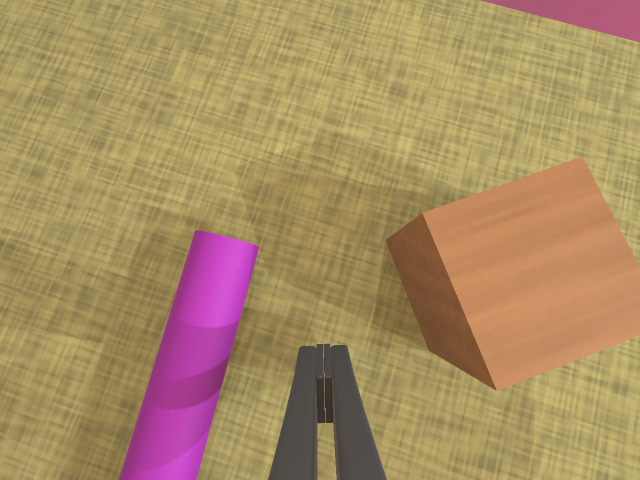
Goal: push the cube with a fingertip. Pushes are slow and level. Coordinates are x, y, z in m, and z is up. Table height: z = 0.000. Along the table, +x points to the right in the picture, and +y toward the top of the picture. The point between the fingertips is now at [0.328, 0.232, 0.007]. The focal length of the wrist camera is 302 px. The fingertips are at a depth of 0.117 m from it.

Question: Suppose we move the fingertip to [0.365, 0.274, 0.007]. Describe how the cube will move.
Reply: It slides, and turns clockwise by about 15° (seen from above).
